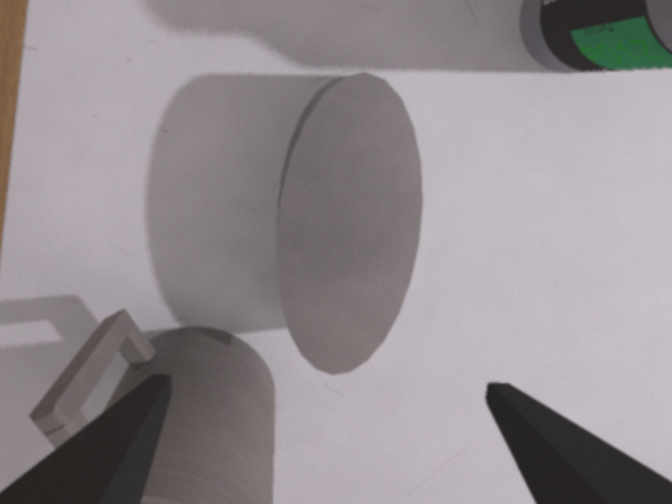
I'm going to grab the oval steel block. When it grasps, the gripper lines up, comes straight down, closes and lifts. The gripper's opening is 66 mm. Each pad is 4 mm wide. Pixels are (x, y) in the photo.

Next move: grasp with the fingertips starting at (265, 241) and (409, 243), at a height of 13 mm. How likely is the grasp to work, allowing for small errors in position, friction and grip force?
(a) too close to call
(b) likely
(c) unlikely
a
